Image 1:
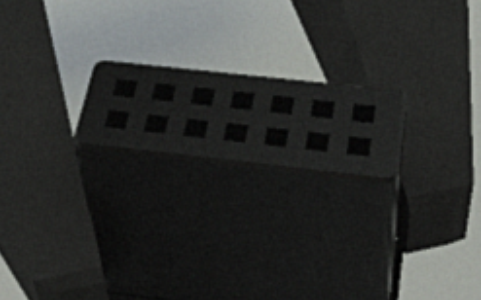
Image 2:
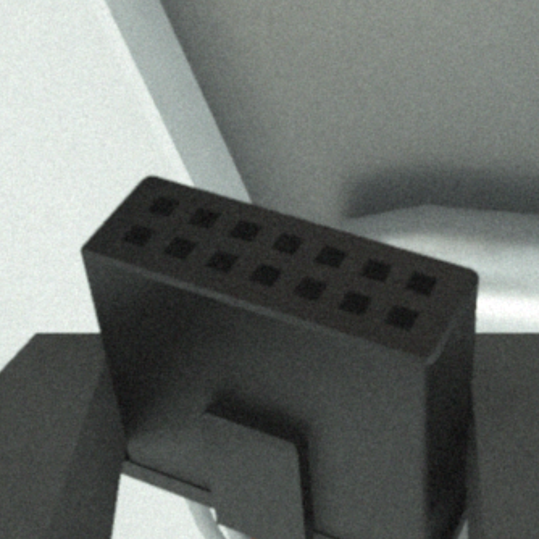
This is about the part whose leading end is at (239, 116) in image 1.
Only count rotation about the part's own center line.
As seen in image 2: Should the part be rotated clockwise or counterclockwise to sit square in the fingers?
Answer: counterclockwise

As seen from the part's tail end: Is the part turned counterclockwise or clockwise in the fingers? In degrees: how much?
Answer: 23 degrees counterclockwise

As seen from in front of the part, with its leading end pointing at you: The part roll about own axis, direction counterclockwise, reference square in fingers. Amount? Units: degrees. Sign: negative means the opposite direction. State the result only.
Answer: -23

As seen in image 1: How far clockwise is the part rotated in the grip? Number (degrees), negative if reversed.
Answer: 23
